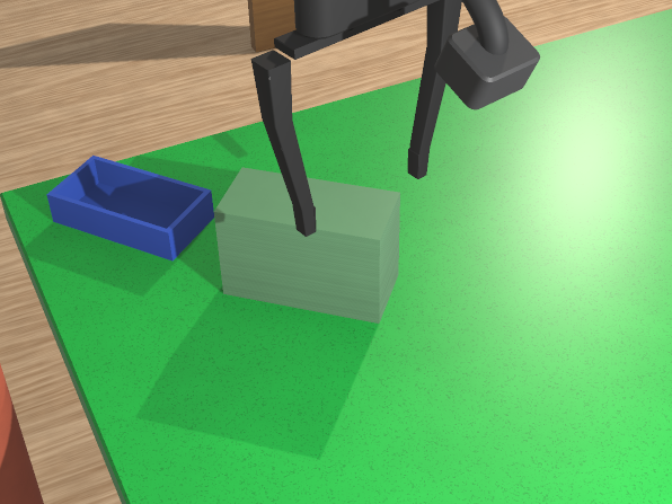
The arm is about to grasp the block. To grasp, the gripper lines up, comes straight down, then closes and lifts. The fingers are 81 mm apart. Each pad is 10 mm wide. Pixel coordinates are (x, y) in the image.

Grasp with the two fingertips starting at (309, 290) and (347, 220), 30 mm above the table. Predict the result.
It's held firmly, and lifts cleanly.
